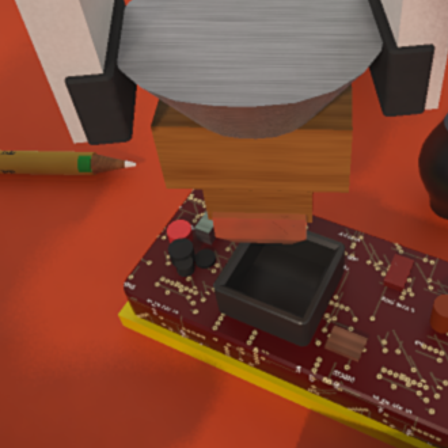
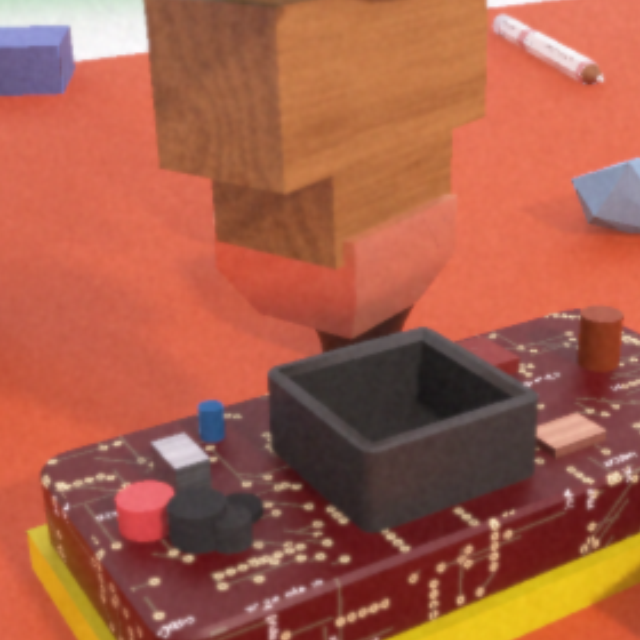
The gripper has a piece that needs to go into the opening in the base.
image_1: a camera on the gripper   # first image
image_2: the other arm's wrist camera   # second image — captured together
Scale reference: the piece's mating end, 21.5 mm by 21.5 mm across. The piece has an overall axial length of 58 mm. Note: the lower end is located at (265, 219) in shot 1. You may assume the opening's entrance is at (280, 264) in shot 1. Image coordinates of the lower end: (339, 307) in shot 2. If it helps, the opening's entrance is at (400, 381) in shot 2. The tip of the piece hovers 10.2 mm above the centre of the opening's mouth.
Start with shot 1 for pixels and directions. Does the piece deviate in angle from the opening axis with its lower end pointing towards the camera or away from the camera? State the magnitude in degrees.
1° towards
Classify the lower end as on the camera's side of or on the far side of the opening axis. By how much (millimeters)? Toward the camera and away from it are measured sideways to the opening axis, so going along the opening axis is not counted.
7 mm to the far side
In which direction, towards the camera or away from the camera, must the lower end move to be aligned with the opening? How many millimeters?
7 mm towards
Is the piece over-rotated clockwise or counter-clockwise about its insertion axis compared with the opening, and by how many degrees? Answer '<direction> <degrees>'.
counter-clockwise 22
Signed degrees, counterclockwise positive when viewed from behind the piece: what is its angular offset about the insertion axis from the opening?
+22
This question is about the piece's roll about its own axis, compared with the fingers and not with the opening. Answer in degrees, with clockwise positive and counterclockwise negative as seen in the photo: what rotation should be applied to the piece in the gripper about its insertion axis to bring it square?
-9°
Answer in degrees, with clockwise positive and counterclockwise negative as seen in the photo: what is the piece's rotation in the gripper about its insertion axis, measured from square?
+9°
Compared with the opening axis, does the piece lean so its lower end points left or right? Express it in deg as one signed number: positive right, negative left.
-1
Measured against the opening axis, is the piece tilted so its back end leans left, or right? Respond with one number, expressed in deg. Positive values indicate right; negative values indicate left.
1
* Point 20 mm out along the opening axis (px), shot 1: (276, 217)
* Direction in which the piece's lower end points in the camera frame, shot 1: [0.02, 0.68, 0.73]
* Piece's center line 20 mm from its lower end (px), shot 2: (334, 154)
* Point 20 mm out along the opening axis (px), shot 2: (400, 236)
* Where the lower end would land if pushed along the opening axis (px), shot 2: (341, 378)
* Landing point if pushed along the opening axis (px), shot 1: (268, 243)
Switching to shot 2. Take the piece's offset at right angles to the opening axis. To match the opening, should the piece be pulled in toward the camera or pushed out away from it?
Pulled in
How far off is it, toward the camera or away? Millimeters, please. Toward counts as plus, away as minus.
-1 mm
